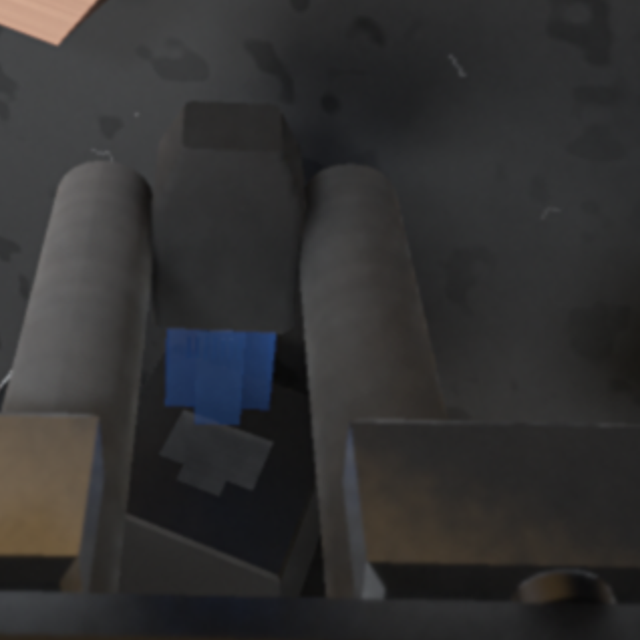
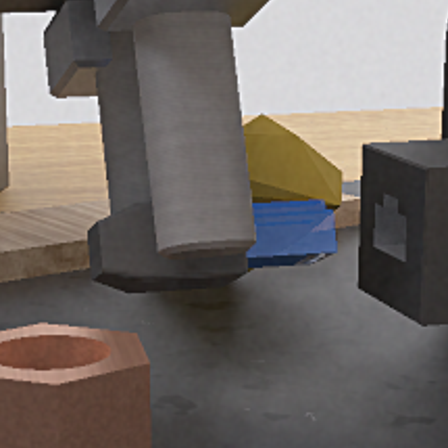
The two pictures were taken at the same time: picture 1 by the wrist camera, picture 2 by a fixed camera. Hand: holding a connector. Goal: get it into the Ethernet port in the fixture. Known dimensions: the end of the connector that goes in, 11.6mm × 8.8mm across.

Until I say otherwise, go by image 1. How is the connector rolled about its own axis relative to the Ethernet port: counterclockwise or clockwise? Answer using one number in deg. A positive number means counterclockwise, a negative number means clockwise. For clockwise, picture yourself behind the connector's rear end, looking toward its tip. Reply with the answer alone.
22

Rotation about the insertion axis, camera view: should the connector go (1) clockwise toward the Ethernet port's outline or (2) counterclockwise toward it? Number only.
1
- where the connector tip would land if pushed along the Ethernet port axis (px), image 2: x=389, y=232
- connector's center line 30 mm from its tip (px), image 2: x=139, y=248
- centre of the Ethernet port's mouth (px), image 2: x=389, y=232
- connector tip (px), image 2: x=324, y=237
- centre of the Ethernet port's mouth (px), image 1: x=216, y=448
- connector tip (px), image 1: x=217, y=384
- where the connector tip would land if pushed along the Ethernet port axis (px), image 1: x=216, y=448
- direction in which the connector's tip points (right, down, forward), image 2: [0.97, -0.08, 0.24]
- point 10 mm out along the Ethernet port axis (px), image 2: x=331, y=236

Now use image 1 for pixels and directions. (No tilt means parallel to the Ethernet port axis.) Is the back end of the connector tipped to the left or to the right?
right

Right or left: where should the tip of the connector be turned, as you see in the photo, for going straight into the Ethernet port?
right
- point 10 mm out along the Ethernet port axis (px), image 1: x=216, y=392

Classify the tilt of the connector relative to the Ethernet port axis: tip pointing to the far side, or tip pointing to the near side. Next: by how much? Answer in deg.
far side, 1°

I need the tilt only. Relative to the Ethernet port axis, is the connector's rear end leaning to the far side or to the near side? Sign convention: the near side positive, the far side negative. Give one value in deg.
1
